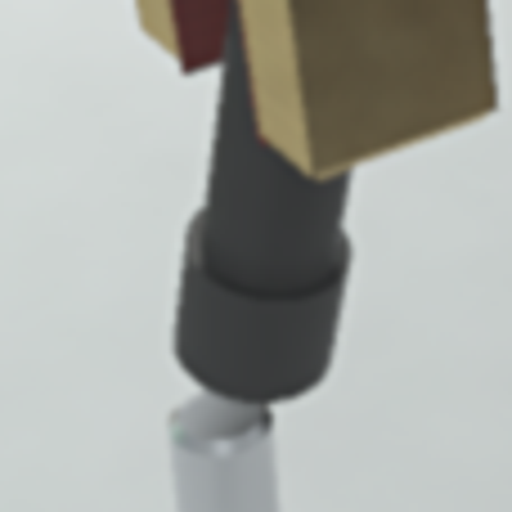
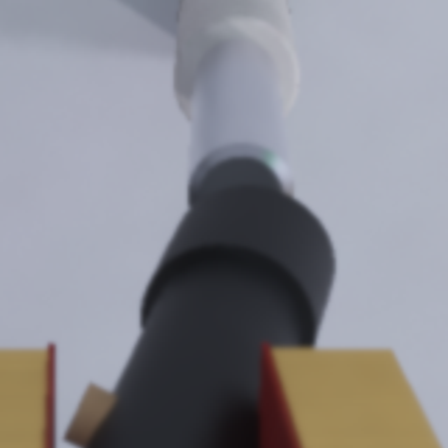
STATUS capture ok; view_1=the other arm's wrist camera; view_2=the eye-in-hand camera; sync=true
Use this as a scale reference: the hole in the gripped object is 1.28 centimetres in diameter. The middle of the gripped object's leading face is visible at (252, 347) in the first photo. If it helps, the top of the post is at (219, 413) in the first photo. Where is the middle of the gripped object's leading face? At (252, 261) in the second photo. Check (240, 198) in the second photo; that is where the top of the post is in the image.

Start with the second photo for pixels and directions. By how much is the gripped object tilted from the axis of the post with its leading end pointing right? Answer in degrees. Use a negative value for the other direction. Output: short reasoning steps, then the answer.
Leading end at (252, 261)
30 mm back along its center line: (198, 398)
If it were straight, that would be at (258, 372)
The difference has a component of 62.1 px left
At about 10.86 px/mm, that's 62.1 / 10.86 = 5.7 mm
Its back end leans asin(5.7 / 30) = 11° that way, so its leading end points right
Answer: 11
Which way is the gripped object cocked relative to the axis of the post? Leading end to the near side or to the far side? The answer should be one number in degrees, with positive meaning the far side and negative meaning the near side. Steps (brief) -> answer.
Leading end at (252, 261)
30 mm back along its center line: (198, 398)
If it were straight, that would be at (258, 372)
The difference has a component of 26.3 px to the far side
At about 9.89 px/mm, that's 26.3 / 9.89 = 2.7 mm
Its back end leans asin(2.7 / 30) = 5° that way, so its leading end points to the near side
Answer: -5
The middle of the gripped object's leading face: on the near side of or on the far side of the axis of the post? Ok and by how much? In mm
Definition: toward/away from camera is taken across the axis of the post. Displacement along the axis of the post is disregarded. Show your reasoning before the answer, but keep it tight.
The second photo: leading end at (252, 261), post at (240, 198)
The first photo: leading end at (252, 347), post at (219, 413)
Let g be the gap along the axis, d the offset away from the second photo's camera, and s the offset to the right in the second photo
s ≈ 1.0 mm
In the second photo it looks 6.8 mm out along the axis: 0.3 g + 0.95 d - 0.01 s = 6.8
In the first photo it looks 6.7 mm out along the axis: 0.78 g + 0.28 d + 0.56 s = 6.7
Solving: g = 6.0 mm, d = 5.3 mm
Answer: 5.3 mm to the far side
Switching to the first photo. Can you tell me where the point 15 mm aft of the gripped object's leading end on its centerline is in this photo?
(268, 245)
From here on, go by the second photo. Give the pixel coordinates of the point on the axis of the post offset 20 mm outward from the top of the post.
(243, 259)
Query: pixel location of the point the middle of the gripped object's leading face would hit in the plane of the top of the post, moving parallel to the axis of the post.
(251, 243)
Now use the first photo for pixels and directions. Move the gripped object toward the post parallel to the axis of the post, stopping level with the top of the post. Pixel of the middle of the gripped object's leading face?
(256, 391)
